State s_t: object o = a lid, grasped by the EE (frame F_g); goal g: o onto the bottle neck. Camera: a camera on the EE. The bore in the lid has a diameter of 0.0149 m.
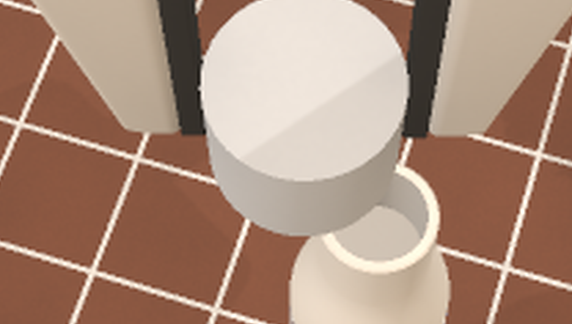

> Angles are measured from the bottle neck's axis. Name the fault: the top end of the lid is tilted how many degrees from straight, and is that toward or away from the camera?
3 degrees toward the camera

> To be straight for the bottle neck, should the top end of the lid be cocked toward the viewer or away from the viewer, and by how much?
Away from the viewer, 3°

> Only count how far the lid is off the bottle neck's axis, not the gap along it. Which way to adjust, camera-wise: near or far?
Near.

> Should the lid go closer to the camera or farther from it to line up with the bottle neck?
Closer

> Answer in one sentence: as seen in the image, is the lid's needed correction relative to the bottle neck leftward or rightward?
Its needed correction is rightward.

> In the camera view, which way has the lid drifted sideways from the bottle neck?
To the left
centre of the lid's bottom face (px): (303, 148)
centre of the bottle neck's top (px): (378, 215)
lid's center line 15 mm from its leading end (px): (304, 87)
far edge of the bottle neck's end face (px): (381, 159)
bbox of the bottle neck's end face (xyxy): [317, 159, 439, 272]
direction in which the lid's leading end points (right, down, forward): [0.02, 0.33, 0.94]
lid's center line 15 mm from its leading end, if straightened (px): (303, 80)
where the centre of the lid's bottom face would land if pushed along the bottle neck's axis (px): (303, 187)
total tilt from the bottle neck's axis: 3°
